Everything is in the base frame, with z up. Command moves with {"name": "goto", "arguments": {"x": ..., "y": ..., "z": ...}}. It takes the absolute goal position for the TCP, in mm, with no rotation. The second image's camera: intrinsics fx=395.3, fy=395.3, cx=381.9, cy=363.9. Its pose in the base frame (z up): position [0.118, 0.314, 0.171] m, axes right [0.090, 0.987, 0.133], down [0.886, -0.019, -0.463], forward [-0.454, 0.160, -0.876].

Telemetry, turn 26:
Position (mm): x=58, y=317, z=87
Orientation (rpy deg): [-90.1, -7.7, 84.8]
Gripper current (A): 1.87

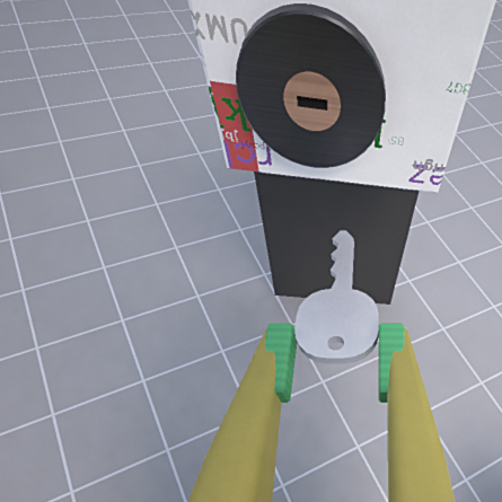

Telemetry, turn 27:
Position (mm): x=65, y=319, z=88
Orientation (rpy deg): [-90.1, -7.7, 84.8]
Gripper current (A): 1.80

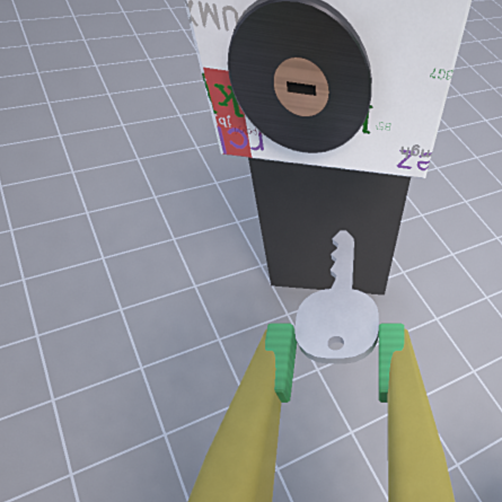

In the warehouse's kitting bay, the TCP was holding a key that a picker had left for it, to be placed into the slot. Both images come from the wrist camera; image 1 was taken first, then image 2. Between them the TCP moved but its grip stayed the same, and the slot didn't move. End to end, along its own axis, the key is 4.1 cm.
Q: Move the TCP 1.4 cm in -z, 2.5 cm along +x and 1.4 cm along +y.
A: {"name": "goto", "arguments": {"x": 90, "y": 333, "z": 74}}

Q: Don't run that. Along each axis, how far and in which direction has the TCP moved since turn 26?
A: x=7, y=2, z=1

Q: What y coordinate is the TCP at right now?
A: 319 mm

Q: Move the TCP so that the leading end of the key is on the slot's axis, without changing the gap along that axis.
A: {"name": "goto", "arguments": {"x": 64, "y": 308, "z": 119}}
